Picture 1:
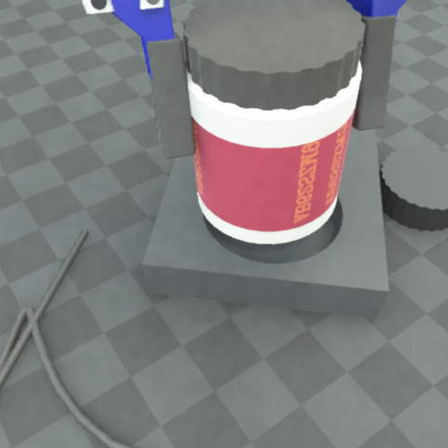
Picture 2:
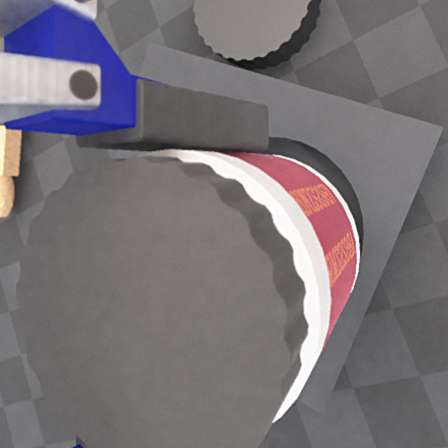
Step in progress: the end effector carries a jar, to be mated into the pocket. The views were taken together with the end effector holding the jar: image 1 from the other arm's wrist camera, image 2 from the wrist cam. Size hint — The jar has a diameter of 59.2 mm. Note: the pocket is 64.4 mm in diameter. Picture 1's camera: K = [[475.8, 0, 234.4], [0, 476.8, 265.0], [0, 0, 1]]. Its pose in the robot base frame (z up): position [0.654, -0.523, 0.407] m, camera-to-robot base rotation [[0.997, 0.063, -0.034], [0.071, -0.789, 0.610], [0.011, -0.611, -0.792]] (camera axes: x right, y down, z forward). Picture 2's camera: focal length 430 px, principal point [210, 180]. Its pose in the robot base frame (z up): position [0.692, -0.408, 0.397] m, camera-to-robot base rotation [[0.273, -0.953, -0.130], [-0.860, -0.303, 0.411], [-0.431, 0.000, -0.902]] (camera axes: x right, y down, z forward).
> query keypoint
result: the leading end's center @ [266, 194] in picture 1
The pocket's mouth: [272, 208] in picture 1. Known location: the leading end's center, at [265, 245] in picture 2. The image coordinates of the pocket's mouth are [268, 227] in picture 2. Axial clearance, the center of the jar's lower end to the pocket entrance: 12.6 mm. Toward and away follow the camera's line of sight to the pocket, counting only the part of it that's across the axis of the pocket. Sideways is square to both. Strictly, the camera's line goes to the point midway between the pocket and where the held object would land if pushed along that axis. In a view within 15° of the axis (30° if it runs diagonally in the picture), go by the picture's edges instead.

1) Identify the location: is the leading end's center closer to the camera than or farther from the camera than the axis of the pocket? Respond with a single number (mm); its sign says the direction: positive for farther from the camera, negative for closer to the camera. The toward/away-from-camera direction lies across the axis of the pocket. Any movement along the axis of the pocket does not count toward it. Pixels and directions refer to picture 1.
-4
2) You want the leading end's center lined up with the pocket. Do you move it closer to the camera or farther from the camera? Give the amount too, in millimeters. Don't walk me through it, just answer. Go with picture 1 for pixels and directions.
farther, 4 mm
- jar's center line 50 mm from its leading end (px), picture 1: [270, 90]
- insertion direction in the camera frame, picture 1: [-0.01, 0.61, 0.79]
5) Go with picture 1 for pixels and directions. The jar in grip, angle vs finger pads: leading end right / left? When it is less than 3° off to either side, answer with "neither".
neither
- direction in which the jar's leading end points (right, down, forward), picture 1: [0.03, 0.60, 0.80]
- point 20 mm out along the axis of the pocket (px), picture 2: [248, 233]
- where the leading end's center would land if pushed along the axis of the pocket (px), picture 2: [276, 240]
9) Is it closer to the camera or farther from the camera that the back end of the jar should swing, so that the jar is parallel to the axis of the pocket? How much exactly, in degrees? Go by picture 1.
farther, 0.7°
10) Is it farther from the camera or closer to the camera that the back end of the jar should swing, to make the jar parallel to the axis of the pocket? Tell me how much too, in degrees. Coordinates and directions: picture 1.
farther, 0.7°
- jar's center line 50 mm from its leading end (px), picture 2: [193, 284]
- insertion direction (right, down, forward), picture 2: [0.43, 0.00, 0.90]
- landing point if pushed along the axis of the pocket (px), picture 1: [264, 214]
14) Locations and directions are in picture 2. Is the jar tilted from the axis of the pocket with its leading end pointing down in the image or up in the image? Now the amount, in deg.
up, 2.0°
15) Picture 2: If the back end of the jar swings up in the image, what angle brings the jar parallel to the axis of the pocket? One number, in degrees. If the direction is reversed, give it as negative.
2.0
